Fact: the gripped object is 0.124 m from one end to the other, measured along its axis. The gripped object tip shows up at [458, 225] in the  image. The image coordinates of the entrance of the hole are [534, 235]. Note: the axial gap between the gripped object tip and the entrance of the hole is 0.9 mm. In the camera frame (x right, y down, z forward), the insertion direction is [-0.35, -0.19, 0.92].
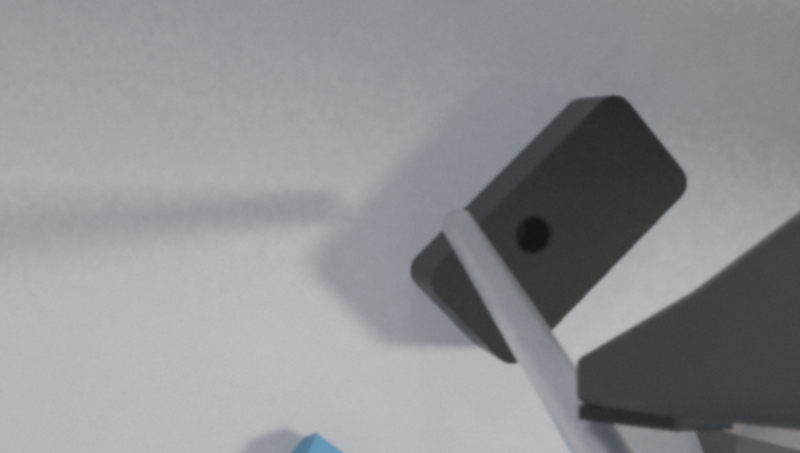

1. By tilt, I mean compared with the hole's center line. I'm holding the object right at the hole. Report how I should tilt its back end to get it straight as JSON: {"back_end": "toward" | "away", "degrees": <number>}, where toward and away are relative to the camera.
{"back_end": "away", "degrees": 3}
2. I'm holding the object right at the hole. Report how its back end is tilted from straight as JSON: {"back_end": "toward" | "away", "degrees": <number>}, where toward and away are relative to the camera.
{"back_end": "toward", "degrees": 3}
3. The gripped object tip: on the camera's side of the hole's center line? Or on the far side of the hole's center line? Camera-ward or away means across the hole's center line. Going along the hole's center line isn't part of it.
camera's side
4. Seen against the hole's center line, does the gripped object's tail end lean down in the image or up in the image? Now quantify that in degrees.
down, 12°
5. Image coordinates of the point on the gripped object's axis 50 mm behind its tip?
[503, 296]
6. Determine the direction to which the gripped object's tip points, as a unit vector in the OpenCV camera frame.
[-0.25, -0.37, 0.89]
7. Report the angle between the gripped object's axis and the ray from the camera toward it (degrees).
18°
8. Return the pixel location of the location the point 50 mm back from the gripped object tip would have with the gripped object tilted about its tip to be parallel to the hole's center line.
[530, 245]
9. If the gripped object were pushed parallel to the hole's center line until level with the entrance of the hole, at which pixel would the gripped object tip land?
[457, 224]
